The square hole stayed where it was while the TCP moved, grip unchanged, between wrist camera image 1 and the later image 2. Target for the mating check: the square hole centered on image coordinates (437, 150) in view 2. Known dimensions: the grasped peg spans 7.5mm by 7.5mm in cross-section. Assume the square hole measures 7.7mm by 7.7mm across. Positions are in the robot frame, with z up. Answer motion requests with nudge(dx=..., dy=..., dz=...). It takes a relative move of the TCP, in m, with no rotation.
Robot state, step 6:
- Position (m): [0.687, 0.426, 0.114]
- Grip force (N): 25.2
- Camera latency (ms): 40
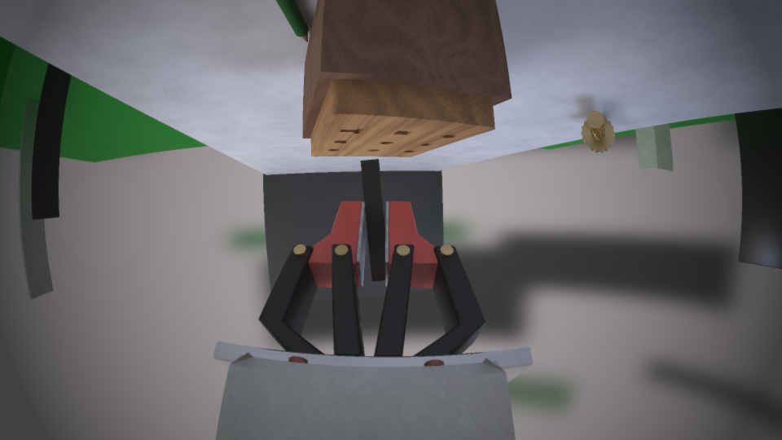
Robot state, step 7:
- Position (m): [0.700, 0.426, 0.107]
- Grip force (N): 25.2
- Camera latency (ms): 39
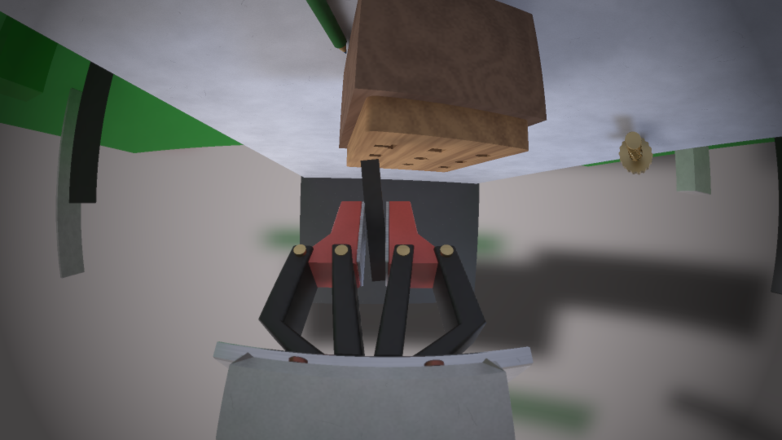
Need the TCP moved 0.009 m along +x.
nudge(dx=0.009, dy=0.000, dz=0.000)
